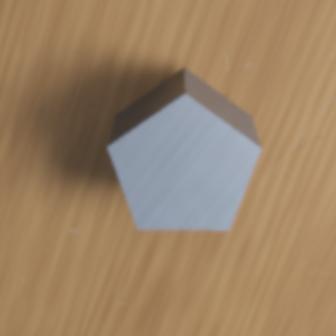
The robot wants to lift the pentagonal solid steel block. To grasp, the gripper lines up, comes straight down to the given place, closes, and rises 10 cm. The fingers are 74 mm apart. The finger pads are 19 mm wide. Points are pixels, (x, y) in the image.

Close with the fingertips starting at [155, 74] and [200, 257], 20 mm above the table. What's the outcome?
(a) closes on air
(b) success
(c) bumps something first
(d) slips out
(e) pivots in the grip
b
